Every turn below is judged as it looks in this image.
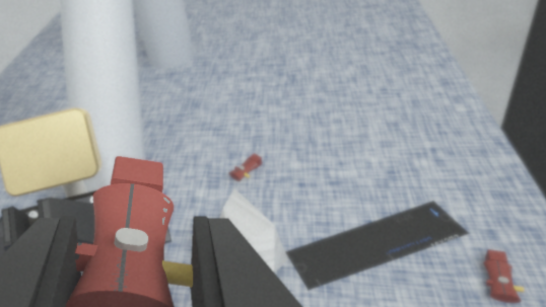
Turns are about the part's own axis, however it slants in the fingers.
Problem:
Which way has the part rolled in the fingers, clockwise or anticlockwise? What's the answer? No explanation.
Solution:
clockwise
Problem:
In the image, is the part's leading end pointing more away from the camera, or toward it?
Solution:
away
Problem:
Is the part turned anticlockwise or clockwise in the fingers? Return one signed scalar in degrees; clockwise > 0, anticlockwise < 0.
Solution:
10
